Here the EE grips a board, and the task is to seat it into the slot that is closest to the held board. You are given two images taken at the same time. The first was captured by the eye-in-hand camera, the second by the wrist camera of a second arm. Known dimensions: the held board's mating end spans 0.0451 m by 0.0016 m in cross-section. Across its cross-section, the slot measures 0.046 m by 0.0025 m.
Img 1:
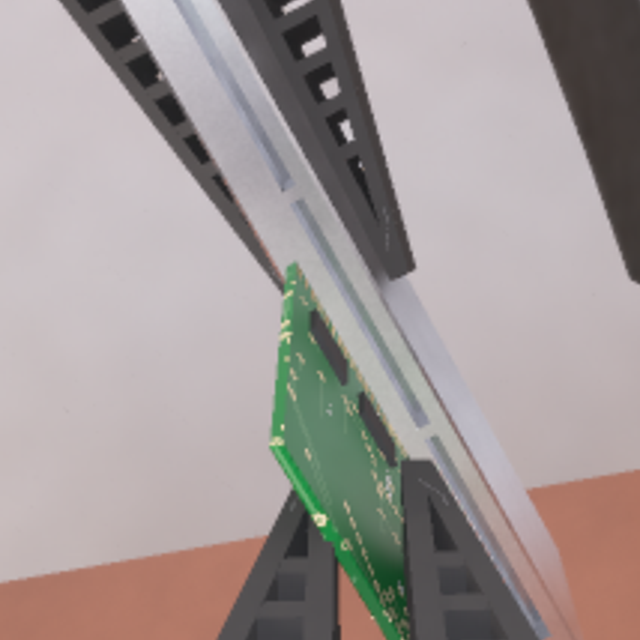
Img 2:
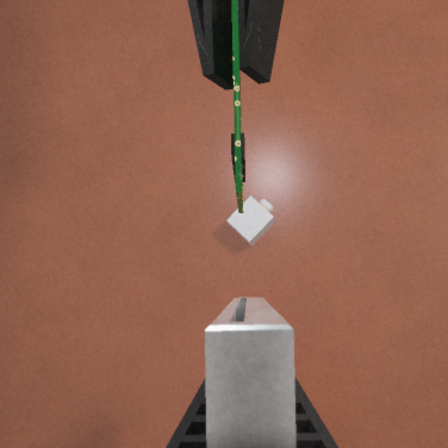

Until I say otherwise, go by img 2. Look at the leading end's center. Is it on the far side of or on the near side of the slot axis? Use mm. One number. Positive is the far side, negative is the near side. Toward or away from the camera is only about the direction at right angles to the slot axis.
-0.2
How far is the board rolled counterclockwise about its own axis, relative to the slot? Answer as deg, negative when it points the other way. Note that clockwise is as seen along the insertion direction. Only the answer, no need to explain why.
0
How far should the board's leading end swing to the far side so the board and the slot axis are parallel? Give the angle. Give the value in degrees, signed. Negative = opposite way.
0
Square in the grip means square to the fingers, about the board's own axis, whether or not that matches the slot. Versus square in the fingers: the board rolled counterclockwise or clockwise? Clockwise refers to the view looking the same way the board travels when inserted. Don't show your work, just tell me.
Counterclockwise
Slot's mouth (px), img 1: (362,316)
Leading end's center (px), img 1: (365,390)
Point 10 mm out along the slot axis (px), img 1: (363,339)
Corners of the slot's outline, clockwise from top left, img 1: (289,204), (303,197), (430,423), (418,429)
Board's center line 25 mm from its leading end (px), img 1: (369,470)
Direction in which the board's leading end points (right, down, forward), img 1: [-0.02, -0.30, 0.95]
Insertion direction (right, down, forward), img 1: [-0.01, -0.30, 0.95]
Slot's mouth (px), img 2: (241,304)
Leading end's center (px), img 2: (240,204)
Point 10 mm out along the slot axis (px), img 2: (241,271)
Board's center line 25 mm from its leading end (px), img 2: (238,121)
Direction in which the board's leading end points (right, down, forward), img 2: [0.02, 1.00, -0.04]
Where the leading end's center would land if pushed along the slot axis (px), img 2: (241,304)
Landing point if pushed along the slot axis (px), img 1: (361,315)
